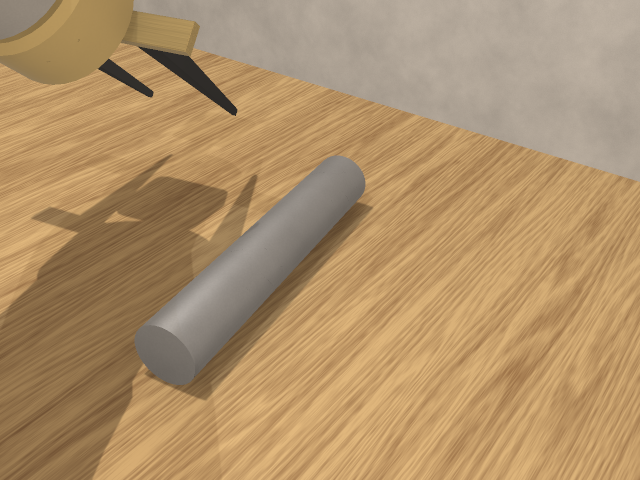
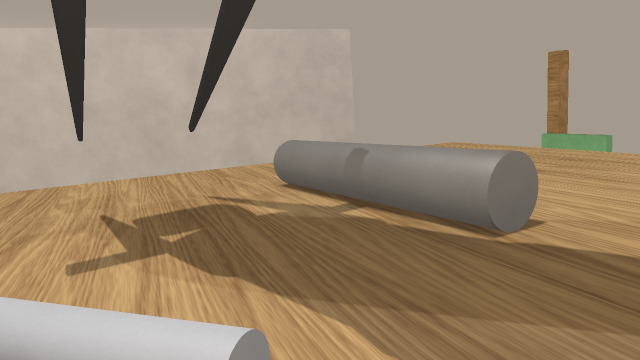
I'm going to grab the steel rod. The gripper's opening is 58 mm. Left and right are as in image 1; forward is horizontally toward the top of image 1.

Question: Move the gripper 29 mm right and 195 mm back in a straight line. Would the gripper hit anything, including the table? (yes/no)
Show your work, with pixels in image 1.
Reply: Path of the gripper's tip: (192, 103) to (194, 303)
Height above the table: 44 mm to 44 mm
Nothing is in the way.
Answer: no
